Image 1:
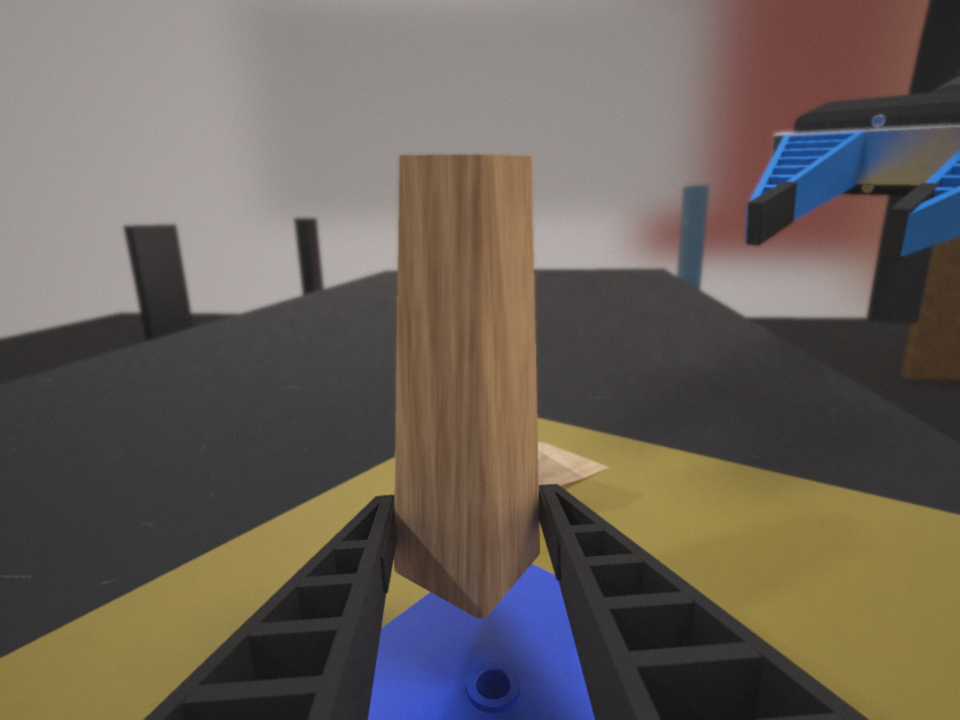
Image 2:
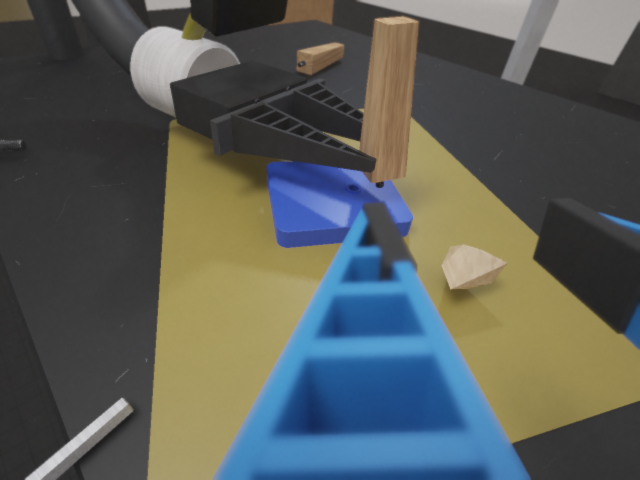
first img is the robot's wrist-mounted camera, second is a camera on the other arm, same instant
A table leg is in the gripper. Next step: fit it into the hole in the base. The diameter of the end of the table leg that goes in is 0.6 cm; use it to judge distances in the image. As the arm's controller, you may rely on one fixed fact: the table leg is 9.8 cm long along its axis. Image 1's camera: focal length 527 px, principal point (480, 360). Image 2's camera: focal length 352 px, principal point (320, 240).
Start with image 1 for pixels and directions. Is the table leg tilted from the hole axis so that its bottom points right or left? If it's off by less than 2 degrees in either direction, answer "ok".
ok
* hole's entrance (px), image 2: (353, 187)
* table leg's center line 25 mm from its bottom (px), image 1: (468, 510)

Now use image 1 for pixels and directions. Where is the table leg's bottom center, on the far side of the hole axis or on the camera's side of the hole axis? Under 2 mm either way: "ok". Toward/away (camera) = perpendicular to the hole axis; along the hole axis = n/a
far side

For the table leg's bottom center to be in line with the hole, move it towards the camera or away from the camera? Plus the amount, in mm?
17.0 mm towards
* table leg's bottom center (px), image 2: (379, 185)
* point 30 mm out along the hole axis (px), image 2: (359, 149)
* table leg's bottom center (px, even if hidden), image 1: (468, 599)
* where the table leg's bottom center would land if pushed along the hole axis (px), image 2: (377, 193)

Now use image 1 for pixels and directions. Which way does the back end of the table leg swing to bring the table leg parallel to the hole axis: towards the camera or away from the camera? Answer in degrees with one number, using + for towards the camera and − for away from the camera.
-5

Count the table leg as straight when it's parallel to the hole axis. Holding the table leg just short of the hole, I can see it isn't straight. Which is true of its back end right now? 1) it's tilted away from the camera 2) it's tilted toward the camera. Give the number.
2
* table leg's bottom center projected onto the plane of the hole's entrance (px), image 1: (469, 623)
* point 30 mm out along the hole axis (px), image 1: (490, 558)
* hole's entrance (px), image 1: (493, 683)
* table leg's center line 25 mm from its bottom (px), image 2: (382, 152)

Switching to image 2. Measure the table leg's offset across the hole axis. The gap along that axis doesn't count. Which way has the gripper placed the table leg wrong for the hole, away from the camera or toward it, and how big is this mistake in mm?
Toward the camera, 2.9 mm.

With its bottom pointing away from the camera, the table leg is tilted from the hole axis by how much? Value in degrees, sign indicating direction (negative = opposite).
-1

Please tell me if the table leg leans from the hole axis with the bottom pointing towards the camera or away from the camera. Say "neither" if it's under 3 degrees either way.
neither
